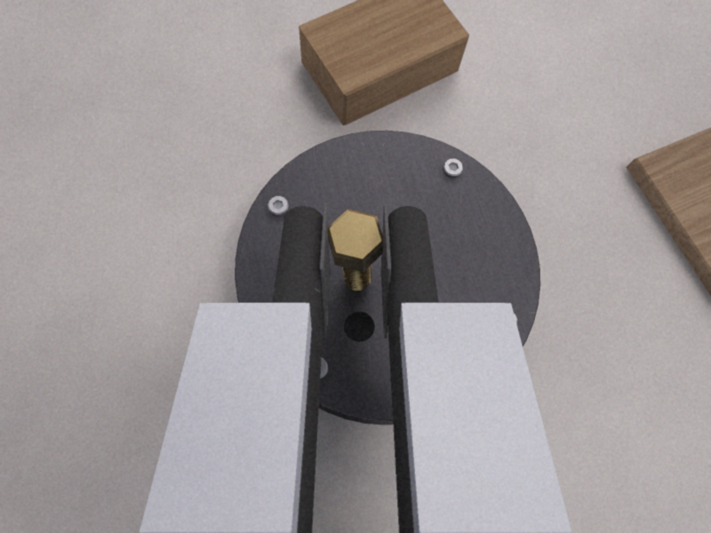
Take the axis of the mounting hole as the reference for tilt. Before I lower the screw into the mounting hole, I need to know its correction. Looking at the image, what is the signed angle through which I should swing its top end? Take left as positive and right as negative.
-3°

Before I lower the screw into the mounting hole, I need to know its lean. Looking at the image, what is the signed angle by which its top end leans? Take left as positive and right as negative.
3°

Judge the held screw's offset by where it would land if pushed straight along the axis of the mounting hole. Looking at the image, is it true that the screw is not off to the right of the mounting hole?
Yes

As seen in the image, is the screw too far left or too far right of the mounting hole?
Too far left

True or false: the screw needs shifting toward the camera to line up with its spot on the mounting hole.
True
